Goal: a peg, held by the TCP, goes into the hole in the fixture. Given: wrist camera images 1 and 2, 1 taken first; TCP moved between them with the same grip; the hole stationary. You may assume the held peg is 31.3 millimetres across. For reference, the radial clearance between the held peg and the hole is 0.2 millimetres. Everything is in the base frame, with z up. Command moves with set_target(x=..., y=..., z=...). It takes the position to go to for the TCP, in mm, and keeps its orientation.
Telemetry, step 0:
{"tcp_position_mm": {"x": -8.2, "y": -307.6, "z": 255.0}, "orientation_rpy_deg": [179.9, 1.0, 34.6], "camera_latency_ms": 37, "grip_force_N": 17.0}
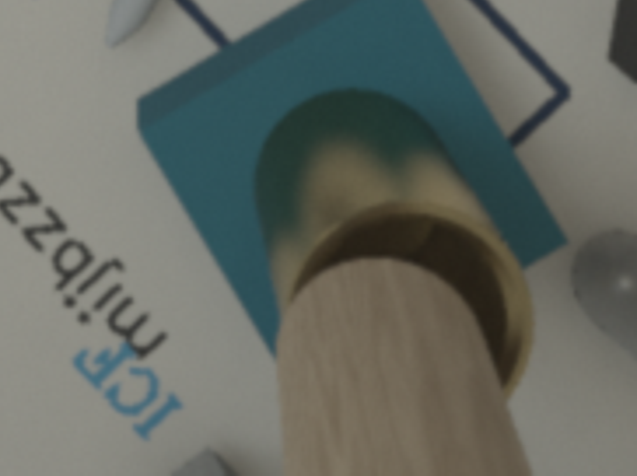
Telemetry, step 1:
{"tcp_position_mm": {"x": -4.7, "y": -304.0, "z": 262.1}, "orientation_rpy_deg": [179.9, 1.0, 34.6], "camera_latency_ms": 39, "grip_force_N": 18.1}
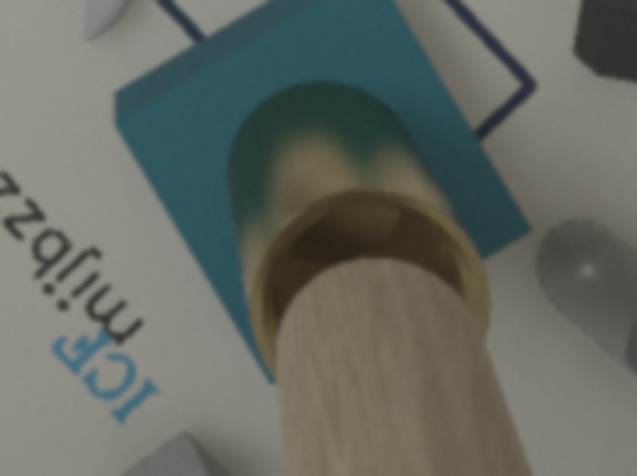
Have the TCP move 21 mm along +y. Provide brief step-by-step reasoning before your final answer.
Now at {"x": -4.7, "y": -304.0, "z": 262.1}
Move by {"x": 0.0, "y": 21.0, "z": 0.0}
x: -4.7 + 0.0 = -4.7
y: -304.0 + 21.0 = -283.0
z: 262.1 + 0.0 = 262.1
Answer: set_target(x=-4.7, y=-283.0, z=262.1)
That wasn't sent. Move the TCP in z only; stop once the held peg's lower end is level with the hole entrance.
set_target(x=-4.7, y=-304.0, z=246.5)
